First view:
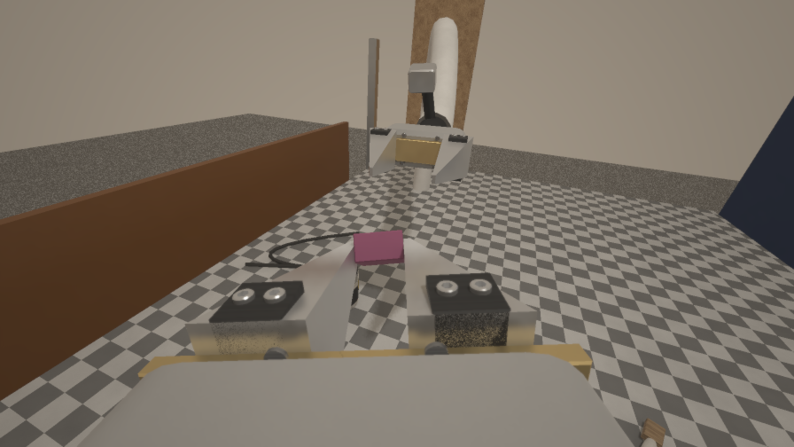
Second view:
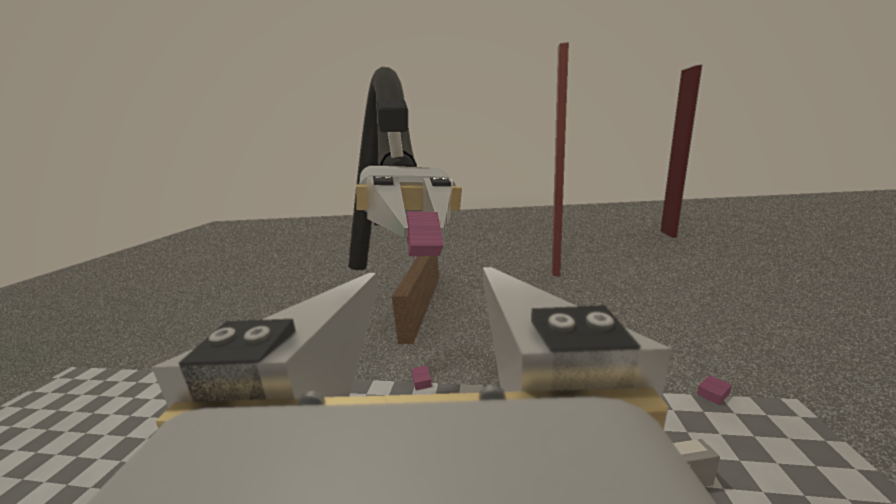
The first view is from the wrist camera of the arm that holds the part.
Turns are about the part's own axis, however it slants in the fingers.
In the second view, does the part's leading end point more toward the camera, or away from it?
toward

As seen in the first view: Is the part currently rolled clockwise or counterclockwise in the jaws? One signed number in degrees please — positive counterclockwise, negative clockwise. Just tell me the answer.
+1.9
